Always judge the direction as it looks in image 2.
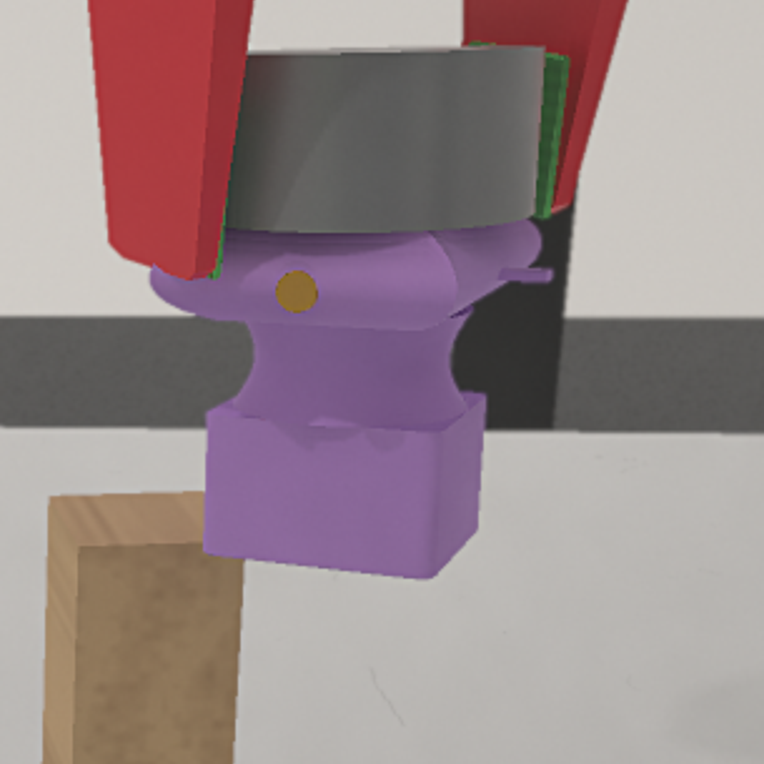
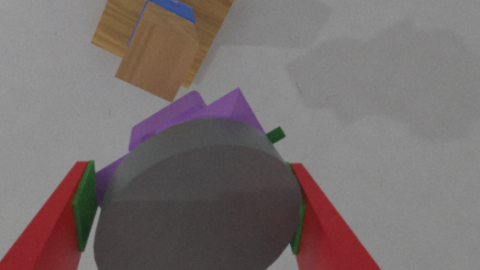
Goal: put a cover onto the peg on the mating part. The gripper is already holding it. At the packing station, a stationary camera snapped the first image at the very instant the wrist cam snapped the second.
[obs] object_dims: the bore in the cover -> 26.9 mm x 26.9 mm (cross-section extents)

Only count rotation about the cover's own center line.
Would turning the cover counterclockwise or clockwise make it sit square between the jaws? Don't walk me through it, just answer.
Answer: Clockwise

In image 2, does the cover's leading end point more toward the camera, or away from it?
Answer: Away

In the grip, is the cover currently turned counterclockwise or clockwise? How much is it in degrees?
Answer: Counterclockwise, 32°
